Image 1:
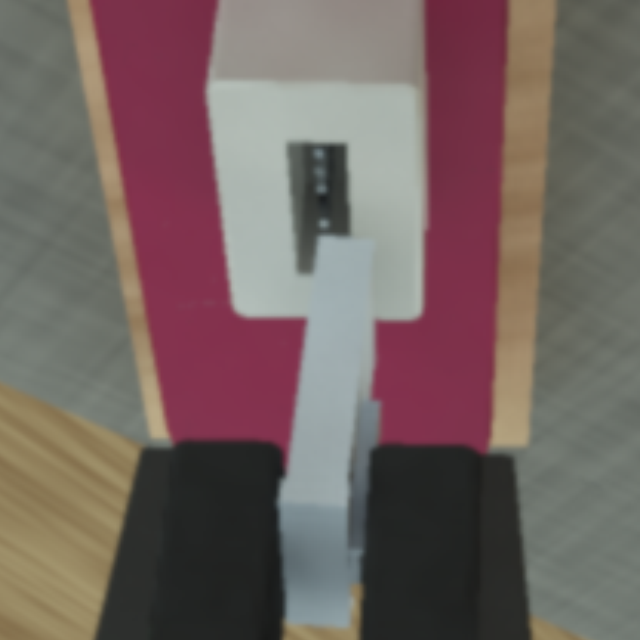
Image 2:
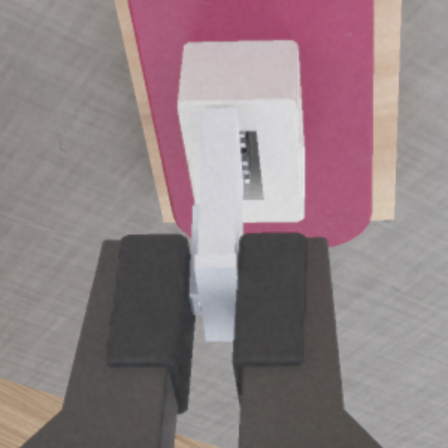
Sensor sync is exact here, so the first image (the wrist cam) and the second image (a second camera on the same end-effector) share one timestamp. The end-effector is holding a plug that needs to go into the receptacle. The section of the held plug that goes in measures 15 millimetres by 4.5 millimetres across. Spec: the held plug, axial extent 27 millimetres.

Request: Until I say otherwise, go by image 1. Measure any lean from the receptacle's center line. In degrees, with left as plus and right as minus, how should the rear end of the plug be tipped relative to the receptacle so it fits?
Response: -2.2°
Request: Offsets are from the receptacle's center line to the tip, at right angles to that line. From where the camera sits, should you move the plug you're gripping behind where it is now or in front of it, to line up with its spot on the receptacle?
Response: In front
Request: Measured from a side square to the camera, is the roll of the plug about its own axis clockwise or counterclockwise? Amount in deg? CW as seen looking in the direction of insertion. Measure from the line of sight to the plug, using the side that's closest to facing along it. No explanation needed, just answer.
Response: 5.1° counterclockwise
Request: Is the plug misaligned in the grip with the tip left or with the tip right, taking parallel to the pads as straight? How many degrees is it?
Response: 2.2° right
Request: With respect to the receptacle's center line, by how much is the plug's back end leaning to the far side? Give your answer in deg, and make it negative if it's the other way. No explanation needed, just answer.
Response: 0.3
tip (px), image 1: [347, 297]
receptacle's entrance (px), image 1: [320, 211]
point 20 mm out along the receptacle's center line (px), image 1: [304, 404]
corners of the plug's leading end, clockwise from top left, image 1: [319, 233], [374, 236], [374, 356], [322, 353]
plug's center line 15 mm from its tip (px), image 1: [330, 439]
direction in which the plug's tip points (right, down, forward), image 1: [0.06, -0.81, 0.58]
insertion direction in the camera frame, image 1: [0.02, -0.81, 0.58]
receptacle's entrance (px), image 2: [244, 166]
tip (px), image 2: [224, 144]
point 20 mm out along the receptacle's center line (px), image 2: [237, 278]
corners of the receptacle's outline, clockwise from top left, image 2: [222, 131], [256, 130], [264, 199], [232, 200]
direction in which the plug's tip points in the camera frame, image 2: [-0.02, -0.81, 0.59]
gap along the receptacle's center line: 2 mm
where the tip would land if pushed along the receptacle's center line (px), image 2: [224, 131]
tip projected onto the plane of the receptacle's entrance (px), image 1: [349, 275]
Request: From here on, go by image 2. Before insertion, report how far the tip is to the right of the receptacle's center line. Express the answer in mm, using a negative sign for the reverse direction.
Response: -3
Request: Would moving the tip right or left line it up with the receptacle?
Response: right
